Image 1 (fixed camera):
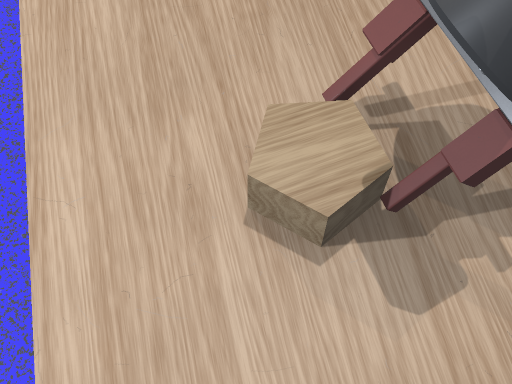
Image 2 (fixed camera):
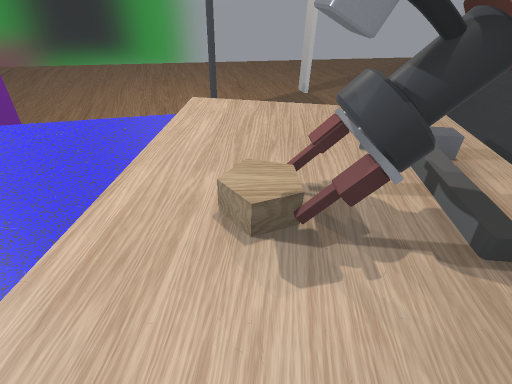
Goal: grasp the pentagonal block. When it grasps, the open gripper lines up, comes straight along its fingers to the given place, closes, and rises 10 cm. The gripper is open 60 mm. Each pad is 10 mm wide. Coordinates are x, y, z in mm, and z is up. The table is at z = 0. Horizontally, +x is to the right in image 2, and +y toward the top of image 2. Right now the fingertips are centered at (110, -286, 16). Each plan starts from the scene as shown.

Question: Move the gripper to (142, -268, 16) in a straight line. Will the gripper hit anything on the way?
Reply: No.

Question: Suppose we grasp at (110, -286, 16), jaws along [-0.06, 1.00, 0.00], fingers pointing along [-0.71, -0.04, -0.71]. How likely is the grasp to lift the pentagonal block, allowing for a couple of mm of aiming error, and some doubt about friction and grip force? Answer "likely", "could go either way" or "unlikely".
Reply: likely

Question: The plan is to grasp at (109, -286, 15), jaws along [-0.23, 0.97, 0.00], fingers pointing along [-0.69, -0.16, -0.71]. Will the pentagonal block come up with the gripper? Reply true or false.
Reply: true

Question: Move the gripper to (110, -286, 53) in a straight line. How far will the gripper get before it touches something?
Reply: All the way

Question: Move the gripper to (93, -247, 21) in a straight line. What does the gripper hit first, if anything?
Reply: The pentagonal block
